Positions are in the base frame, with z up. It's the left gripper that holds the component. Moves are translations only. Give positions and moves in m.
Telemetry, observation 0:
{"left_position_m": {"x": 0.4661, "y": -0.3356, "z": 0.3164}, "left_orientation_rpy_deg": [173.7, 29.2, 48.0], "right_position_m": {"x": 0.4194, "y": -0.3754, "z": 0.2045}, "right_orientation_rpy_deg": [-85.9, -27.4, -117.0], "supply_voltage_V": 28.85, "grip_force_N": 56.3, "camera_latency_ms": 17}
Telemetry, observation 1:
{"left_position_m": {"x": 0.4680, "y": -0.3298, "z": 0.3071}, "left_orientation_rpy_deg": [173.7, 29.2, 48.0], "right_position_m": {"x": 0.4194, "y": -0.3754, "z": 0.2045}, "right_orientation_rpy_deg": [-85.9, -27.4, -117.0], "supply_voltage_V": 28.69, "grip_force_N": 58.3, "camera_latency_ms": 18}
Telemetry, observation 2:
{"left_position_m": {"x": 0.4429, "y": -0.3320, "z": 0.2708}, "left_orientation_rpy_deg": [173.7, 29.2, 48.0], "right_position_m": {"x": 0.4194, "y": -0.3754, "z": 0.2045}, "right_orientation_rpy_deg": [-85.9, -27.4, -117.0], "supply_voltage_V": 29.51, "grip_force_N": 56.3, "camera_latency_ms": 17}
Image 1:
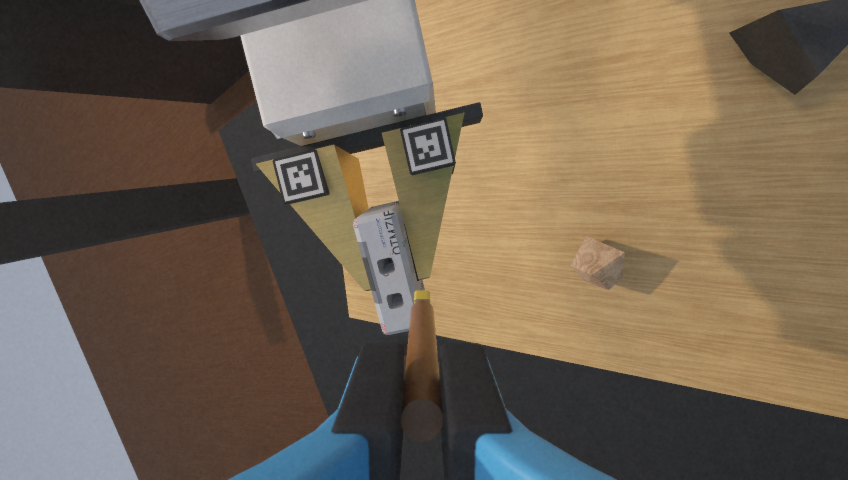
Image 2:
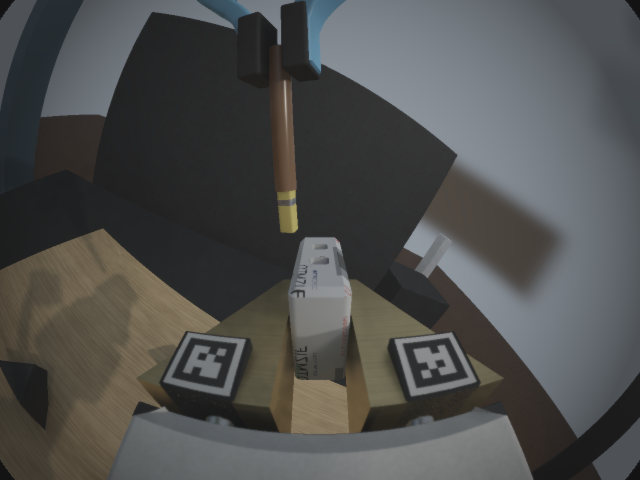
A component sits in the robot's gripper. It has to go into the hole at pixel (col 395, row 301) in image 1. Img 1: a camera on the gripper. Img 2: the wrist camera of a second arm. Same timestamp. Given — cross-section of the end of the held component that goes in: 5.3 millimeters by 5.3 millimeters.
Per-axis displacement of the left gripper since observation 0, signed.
{"x": -0.0232, "y": 0.0036, "z": -0.0456}
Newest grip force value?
56.3 N
